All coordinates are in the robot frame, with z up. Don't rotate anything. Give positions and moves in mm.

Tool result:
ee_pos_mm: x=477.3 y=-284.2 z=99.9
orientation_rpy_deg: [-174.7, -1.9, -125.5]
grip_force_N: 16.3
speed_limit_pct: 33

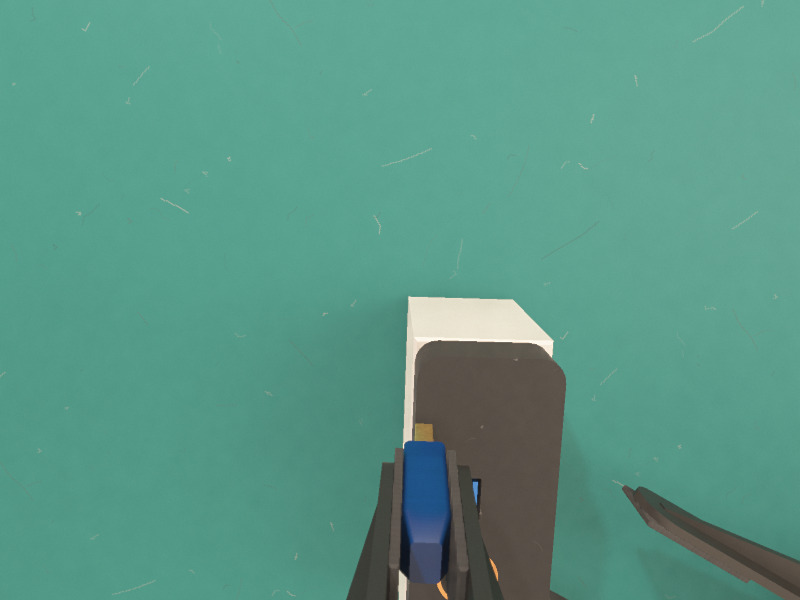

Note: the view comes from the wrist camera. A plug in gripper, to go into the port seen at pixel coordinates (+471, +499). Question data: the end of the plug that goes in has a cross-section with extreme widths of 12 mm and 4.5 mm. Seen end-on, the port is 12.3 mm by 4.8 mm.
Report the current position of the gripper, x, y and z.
x=477.3 y=-284.2 z=99.9

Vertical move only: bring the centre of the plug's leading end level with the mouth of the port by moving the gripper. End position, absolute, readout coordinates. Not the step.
x=477.3 y=-284.2 z=99.2
